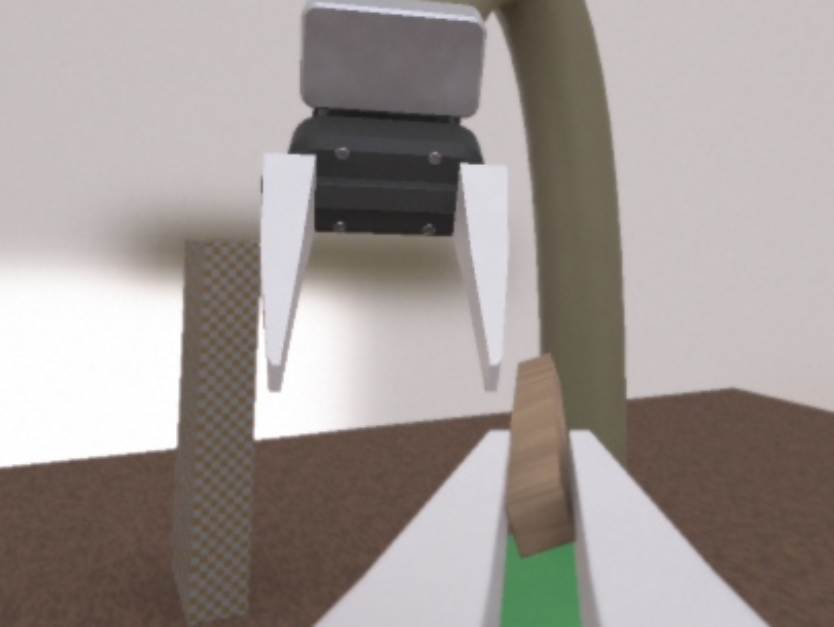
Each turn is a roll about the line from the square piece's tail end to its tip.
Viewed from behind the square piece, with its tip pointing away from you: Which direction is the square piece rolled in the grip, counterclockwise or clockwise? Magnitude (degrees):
counterclockwise, 18 degrees

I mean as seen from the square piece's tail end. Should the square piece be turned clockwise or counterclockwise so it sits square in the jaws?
clockwise
